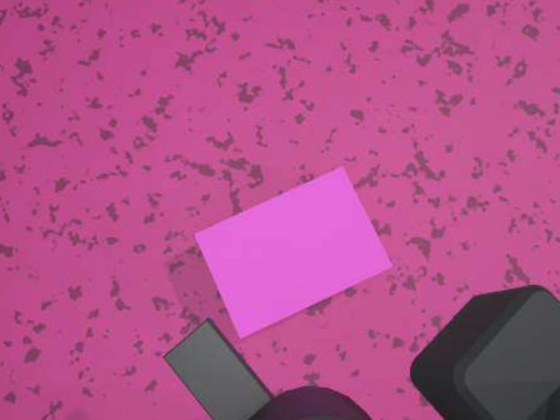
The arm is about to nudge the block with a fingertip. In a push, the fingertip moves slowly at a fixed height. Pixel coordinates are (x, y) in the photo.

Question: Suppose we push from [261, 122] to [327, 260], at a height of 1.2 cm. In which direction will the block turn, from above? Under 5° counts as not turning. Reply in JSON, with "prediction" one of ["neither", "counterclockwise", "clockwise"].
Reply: {"prediction": "clockwise"}
